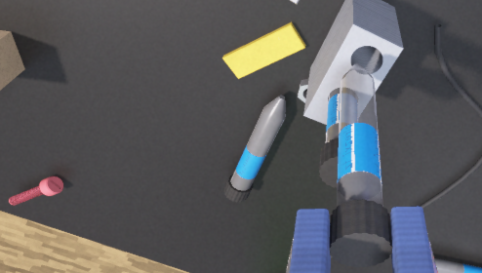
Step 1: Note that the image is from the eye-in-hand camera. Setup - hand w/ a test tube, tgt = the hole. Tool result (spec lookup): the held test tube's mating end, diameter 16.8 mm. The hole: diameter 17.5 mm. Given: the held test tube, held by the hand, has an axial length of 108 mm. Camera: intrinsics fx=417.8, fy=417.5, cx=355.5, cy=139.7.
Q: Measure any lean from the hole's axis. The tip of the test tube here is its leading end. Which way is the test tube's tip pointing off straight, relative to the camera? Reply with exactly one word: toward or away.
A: toward
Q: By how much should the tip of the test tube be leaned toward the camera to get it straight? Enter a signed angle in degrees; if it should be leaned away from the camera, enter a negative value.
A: -4°
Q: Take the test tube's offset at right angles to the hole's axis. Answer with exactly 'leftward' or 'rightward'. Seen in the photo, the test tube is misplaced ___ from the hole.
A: leftward
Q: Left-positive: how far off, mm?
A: 5.2 mm
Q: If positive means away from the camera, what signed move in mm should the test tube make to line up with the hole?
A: +1.8 mm
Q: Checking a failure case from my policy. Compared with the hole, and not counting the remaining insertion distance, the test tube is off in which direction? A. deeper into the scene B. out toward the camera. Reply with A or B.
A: B
